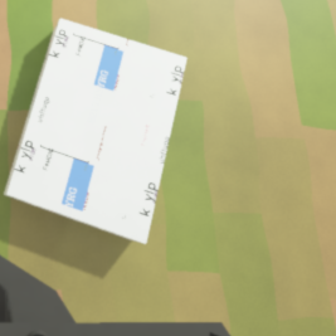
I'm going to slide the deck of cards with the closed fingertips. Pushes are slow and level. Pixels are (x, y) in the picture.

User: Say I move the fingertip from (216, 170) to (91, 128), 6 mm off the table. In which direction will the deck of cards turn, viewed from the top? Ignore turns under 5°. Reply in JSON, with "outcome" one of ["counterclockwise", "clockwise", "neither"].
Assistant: {"outcome": "neither"}
